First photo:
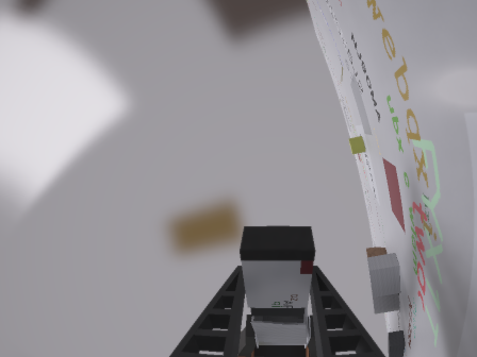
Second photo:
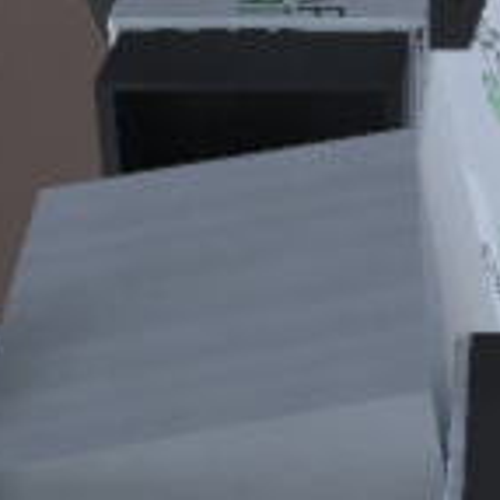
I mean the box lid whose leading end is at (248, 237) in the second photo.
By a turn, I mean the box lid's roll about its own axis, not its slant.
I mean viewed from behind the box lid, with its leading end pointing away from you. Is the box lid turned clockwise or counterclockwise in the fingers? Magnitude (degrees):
Counterclockwise, 7°
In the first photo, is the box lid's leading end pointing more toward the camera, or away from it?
Toward
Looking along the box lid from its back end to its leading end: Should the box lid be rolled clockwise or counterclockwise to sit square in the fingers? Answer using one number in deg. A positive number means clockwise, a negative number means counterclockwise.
7
